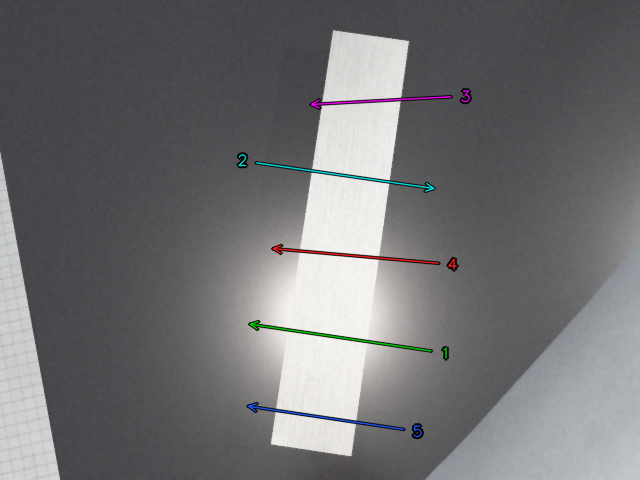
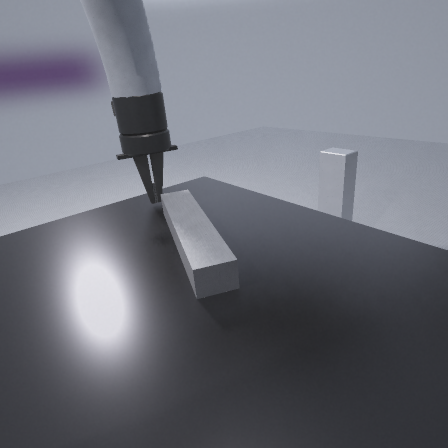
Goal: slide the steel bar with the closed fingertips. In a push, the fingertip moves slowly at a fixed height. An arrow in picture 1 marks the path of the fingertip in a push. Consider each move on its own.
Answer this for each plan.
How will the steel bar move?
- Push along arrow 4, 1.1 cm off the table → It slides, and turns clockwise by about 30° (seen from above).
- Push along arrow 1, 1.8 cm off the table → It slides, and turns clockwise by about 35° (seen from above).
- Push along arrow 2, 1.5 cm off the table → It slides, and turns clockwise by about 35° (seen from above).
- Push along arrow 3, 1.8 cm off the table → It slides, and turns counterclockwise by about 25° (seen from above).
